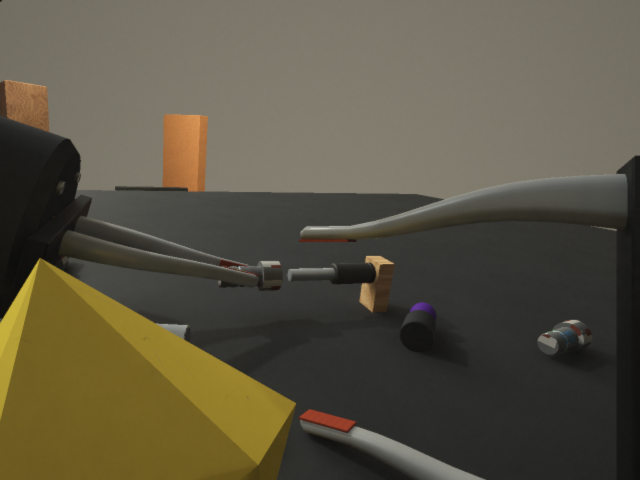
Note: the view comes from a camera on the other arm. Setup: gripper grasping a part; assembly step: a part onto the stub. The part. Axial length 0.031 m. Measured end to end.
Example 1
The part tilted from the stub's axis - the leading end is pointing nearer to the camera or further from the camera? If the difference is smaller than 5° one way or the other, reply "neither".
neither
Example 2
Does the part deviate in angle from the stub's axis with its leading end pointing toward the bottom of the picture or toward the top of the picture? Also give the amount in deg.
0°
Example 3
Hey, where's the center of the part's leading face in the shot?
(278, 275)
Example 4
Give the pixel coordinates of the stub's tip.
(289, 275)
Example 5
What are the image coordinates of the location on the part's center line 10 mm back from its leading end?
(260, 276)
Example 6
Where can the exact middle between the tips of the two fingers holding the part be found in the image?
(253, 276)
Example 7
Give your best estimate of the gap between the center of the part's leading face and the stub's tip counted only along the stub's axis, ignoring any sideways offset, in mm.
7 mm
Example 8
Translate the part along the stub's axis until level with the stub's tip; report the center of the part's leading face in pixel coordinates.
(289, 275)
